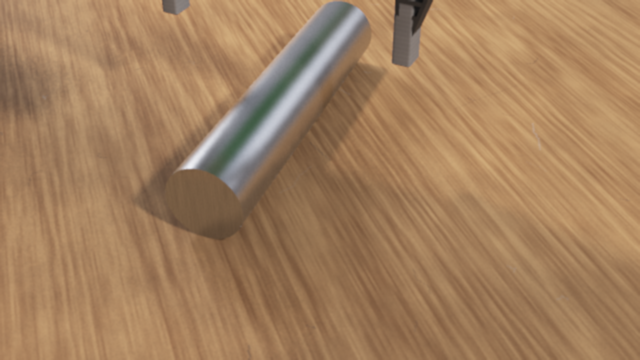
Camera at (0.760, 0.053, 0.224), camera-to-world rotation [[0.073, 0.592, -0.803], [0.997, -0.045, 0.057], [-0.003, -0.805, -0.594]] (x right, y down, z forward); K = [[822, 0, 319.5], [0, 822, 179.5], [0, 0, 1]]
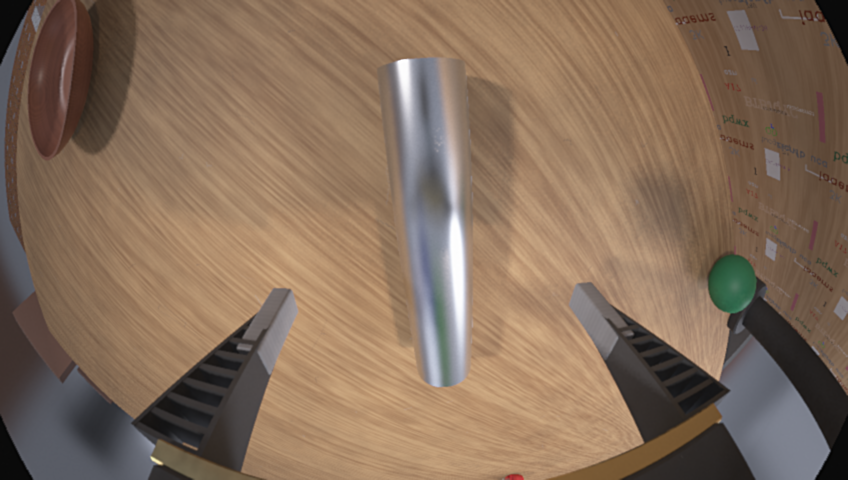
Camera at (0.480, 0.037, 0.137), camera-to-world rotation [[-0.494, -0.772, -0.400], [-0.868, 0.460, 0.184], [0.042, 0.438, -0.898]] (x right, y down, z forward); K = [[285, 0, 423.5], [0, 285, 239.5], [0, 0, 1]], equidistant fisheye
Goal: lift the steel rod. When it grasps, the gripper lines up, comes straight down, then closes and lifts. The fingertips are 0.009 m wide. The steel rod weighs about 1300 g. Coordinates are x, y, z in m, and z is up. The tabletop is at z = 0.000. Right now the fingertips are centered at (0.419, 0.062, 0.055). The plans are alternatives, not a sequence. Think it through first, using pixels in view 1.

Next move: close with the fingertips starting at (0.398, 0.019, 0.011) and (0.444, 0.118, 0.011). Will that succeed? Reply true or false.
Open fingertips: (201, 98) and (410, 139)
Their height above the table: 0.011 m
Way in: clear.
The fingers overlap it by 0.024 m from their tips.
Width at the pads: 0.034 m
Once gripped, the pads press on it head-on.
Weight: about 1300 g
Center of mass: (283, 103), 0.001 m horizontally from the middle of where it's gripped
The pads can hold that.
Answer: true

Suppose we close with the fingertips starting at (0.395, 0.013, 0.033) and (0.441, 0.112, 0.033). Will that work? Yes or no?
Open fingertips: (185, 57) and (399, 97)
Their height above the table: 0.033 m
Way in: clear.
The fingers overlap it by 0.002 m from their tips.
They meet a corner or a slope.
That's too steep for friction to hold.
Answer: No

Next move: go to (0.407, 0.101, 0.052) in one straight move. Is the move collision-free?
Path of the gripper's tip: (284, 33) to (368, 26)
Height above the table: 0.055 m to 0.052 m
Nothing is in the way.
Answer: Yes
